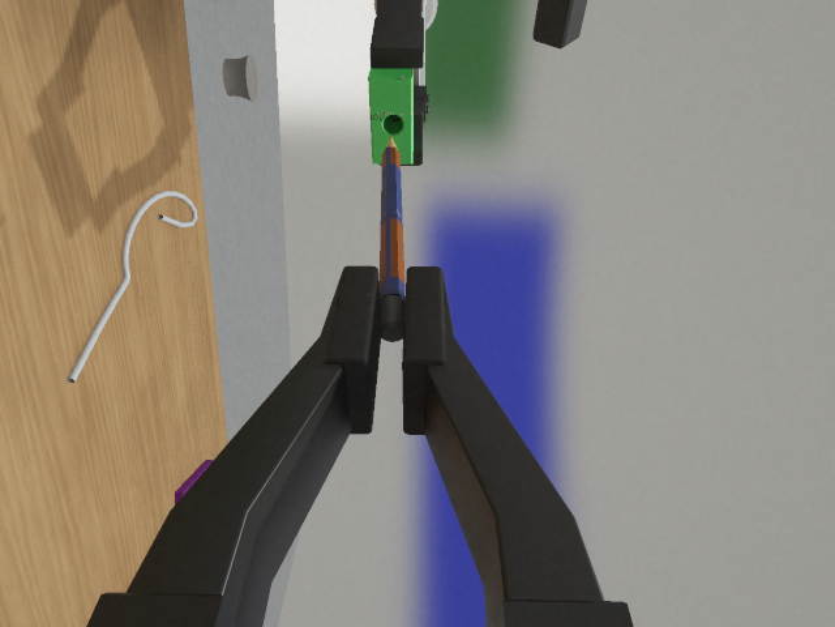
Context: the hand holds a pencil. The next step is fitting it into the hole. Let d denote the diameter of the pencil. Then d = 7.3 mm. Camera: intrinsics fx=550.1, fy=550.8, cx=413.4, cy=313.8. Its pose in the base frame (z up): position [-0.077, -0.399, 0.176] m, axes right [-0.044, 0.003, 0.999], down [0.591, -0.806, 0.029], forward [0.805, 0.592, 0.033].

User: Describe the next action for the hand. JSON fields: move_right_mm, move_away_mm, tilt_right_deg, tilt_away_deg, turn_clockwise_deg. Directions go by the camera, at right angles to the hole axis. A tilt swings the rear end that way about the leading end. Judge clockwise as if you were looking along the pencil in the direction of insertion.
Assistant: {"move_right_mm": 0.2, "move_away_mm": 4.6, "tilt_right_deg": -3, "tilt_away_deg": -1, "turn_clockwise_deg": 0}
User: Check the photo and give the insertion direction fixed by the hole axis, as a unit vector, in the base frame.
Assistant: [0.25, 0.97, 0.03]
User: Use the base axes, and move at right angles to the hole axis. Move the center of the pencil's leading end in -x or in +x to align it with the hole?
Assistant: +x
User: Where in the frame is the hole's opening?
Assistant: (393, 125)
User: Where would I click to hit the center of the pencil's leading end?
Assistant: (391, 137)
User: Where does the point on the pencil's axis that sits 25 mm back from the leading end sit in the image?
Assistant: (391, 162)
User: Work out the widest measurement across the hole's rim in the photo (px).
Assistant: 20
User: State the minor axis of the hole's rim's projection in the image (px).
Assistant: 19
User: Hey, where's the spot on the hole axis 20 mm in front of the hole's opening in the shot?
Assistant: (390, 141)
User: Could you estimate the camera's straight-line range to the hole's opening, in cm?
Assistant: 27.2 cm
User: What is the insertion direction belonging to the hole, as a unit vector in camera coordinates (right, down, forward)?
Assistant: [0.02, -0.63, 0.78]
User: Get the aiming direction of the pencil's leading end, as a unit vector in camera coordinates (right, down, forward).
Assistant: [-0.03, -0.65, 0.76]
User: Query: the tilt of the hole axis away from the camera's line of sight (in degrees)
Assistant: 20
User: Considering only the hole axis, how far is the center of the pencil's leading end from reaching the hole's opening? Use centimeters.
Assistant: 2.67 cm
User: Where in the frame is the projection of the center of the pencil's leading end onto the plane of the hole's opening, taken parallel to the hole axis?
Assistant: (393, 115)
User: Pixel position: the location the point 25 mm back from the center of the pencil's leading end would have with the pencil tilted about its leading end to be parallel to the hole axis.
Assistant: (387, 161)
